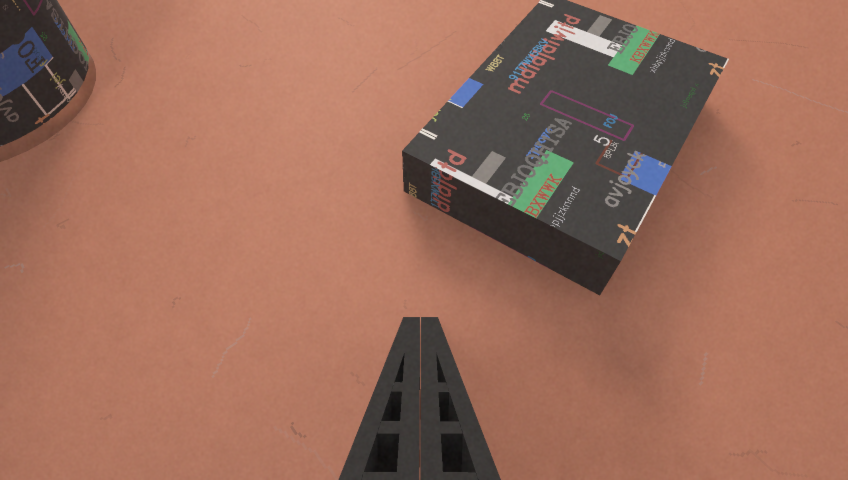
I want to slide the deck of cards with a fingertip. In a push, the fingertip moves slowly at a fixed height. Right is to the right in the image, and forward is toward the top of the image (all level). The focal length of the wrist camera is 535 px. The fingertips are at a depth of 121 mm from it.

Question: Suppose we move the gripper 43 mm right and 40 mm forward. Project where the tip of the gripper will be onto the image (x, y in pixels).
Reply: (582, 196)

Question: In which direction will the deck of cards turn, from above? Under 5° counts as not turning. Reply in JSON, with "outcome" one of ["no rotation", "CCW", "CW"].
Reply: {"outcome": "CCW"}
